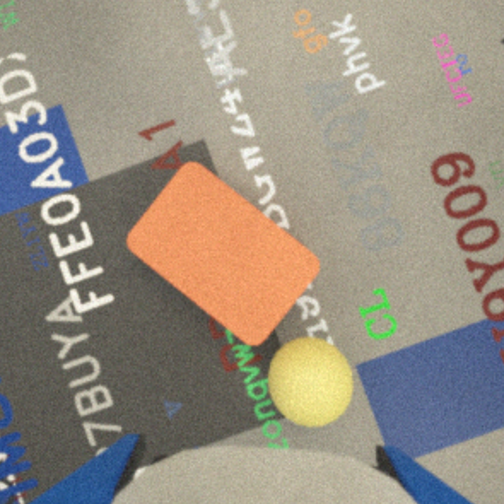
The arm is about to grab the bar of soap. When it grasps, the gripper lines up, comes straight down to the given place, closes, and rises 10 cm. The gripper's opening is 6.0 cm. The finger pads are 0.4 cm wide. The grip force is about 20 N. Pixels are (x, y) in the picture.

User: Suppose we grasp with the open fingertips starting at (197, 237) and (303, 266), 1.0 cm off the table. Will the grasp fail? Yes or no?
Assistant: Yes
